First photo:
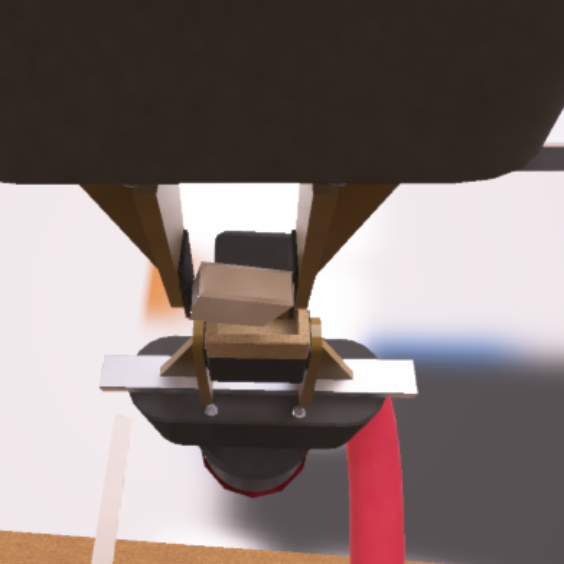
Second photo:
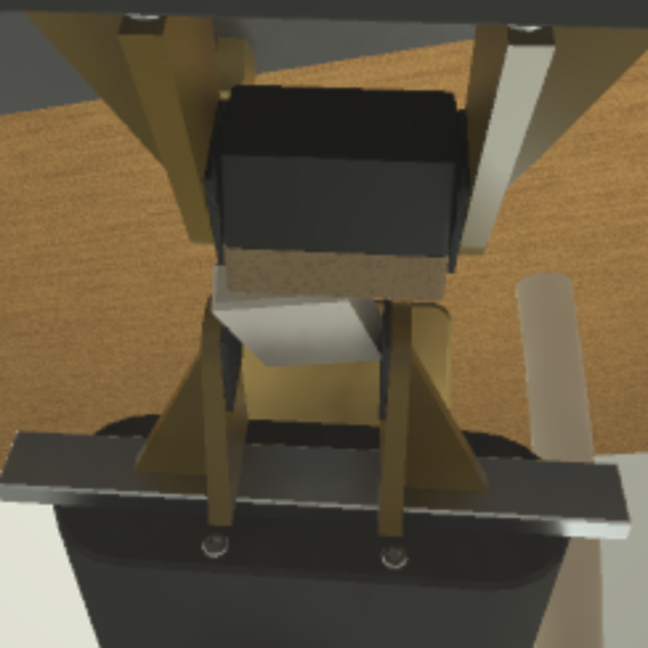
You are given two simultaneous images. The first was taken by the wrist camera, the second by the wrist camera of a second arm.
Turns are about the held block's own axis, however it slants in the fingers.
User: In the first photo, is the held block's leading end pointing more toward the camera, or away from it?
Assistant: Away
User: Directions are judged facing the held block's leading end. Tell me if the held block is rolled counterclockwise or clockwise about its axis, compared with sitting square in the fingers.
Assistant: Counterclockwise
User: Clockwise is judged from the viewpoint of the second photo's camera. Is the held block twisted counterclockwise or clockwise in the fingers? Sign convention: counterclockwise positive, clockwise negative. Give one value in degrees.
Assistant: 3
